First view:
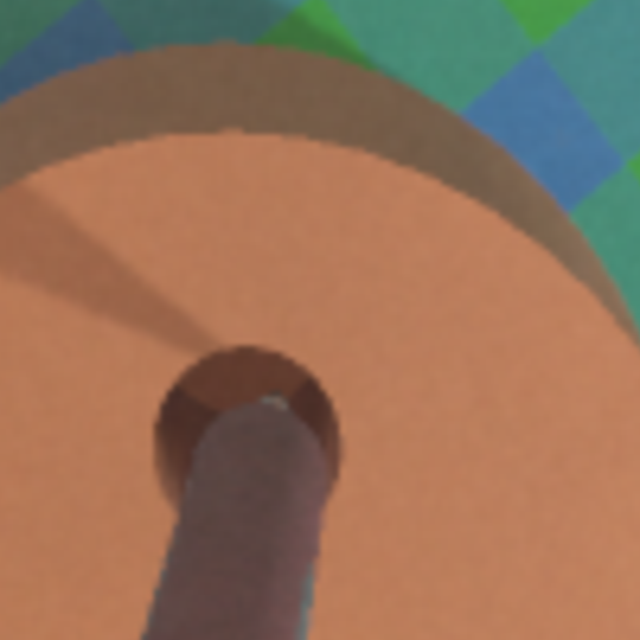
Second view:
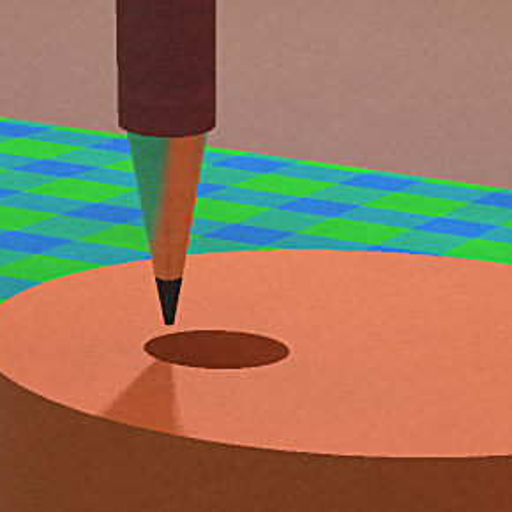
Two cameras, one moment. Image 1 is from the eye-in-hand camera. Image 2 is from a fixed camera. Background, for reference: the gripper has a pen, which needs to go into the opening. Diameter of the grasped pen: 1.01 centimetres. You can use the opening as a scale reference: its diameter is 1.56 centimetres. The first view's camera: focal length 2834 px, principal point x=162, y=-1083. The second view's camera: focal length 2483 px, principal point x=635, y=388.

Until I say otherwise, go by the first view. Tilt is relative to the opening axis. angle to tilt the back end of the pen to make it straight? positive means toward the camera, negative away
-4°
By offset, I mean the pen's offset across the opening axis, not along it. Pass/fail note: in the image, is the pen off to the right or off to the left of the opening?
Off to the right
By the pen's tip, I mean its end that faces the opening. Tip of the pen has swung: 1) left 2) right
2
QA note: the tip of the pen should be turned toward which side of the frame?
Left
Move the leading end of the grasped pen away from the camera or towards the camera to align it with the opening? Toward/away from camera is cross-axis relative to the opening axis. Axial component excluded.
Away
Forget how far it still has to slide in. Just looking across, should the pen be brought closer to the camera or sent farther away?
farther away
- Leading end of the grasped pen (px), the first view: x=276, y=398
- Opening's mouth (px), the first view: x=247, y=447
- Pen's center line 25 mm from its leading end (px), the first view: x=257, y=487
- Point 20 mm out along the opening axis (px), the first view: x=252, y=541
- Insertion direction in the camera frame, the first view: [0.01, 0.18, 0.98]
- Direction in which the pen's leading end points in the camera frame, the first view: [0.09, 0.24, 0.97]
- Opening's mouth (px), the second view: x=217, y=349
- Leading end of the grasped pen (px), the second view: x=169, y=323
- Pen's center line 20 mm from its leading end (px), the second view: x=167, y=145
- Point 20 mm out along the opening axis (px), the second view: x=222, y=167
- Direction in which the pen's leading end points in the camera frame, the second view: [-0.06, 0.92, 0.38]
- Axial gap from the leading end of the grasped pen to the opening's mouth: 2.6 mm
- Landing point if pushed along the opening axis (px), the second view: x=168, y=347
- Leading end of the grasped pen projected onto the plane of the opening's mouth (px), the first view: x=275, y=387
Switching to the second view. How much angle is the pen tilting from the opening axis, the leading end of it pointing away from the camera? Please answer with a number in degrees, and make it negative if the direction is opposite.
+6
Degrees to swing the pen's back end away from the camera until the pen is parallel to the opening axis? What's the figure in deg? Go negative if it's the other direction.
+6
